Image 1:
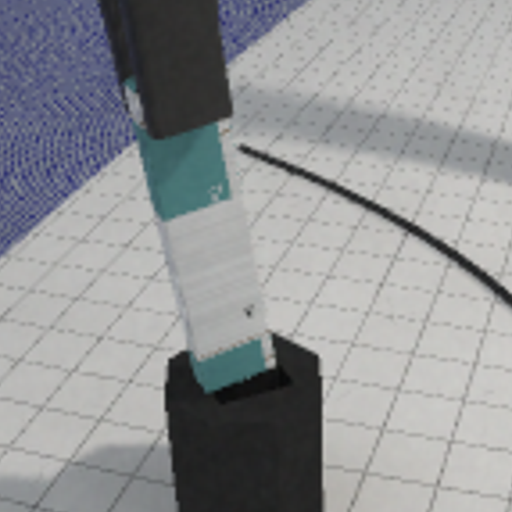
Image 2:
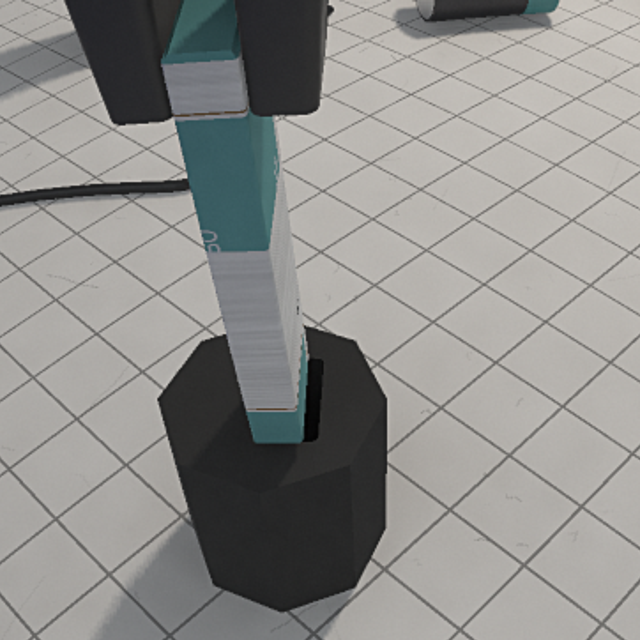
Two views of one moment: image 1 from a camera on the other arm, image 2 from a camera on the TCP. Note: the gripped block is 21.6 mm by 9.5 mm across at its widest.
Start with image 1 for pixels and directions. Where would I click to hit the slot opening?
(250,384)
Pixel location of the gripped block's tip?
(236,373)
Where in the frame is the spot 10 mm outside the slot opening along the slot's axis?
(249,354)
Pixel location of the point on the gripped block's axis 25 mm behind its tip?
(219,299)
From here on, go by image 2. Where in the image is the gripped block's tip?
(282,398)
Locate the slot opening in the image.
(295,398)
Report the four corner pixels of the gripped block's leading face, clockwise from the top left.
(266,358), (304,358), (299,441), (258,441)
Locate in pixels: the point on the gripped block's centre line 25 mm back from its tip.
(266,320)
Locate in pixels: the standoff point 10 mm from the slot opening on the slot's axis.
(291,364)
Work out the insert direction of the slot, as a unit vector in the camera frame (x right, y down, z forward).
[-0.02, 0.57, 0.82]
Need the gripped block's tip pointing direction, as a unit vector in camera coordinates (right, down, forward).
[0.00, 0.45, 0.89]
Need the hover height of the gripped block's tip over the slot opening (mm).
3.5 mm
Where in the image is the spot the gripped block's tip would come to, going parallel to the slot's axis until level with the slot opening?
(283,410)
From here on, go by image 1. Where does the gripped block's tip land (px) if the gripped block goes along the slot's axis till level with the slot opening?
(236,383)
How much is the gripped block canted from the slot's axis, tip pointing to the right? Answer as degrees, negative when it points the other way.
8
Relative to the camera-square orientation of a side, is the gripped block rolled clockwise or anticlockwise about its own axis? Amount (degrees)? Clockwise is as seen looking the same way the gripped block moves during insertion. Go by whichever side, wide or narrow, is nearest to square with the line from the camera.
Anticlockwise, 14 degrees
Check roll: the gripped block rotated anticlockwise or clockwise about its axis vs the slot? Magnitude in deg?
0 degrees
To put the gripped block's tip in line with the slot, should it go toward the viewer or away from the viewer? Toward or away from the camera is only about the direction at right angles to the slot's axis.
Toward
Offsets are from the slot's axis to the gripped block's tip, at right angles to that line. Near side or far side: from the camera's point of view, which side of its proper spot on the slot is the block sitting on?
Far side
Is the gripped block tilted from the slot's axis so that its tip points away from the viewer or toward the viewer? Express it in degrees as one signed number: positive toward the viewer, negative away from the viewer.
-2
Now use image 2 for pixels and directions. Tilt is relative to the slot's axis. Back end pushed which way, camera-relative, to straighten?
Away from the camera.
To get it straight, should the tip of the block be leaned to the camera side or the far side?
Lean it 8° to the camera side.
